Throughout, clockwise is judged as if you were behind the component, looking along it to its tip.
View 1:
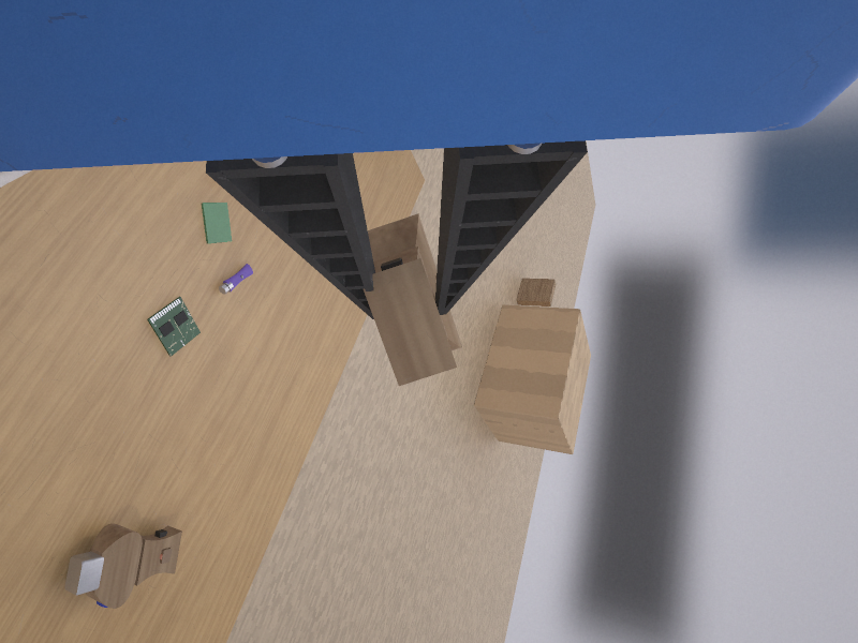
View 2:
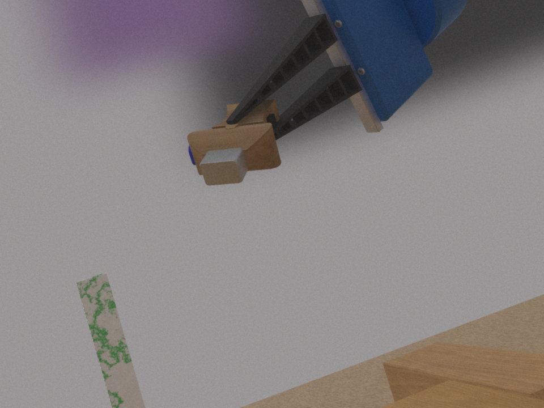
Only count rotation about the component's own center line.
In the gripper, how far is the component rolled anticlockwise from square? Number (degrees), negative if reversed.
15
